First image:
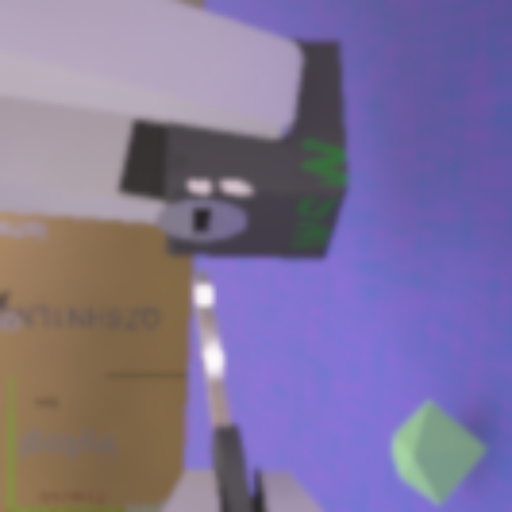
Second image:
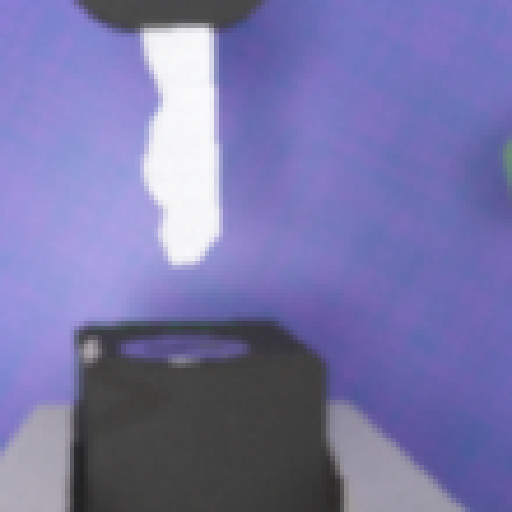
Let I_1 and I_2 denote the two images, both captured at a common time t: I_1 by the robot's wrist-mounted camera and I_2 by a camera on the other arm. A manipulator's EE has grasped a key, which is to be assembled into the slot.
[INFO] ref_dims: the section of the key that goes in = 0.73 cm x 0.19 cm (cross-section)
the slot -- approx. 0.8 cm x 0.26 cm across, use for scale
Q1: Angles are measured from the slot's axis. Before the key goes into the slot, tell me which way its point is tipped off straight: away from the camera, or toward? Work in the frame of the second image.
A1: Toward

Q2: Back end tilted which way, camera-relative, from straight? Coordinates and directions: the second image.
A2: Away from the camera.

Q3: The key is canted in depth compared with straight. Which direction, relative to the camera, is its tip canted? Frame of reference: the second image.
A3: Toward the camera

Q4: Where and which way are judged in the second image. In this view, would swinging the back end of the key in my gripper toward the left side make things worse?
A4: Yes

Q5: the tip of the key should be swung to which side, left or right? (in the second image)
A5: left

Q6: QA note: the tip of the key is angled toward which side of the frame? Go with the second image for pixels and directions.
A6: Right
